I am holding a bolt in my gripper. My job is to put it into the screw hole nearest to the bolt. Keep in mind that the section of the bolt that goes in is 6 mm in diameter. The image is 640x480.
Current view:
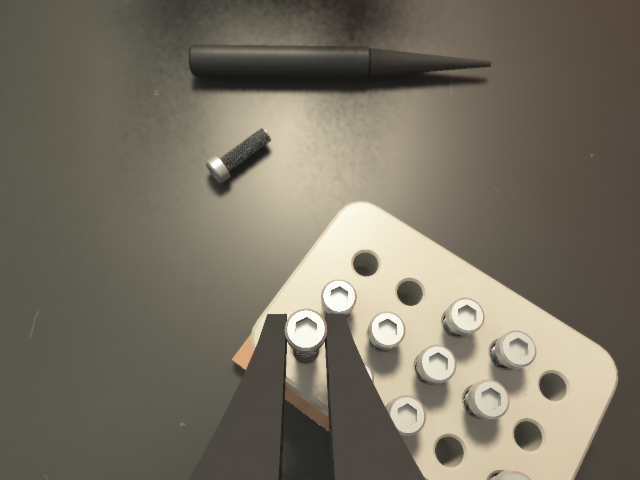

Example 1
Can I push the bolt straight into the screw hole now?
Yes. It's lined up and straight, so slide it straight in.
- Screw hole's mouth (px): (305, 349)
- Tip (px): (306, 346)
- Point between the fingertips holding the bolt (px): (306, 324)
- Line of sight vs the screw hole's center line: 9°
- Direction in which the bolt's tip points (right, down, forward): [-0.02, 0.36, 0.93]

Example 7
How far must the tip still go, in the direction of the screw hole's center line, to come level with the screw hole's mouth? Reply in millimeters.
Unclear when looking along the axis: probably 0 to 15 mm. A look from the side would settle it.
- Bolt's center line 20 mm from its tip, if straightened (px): (306, 332)
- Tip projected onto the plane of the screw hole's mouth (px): (306, 349)
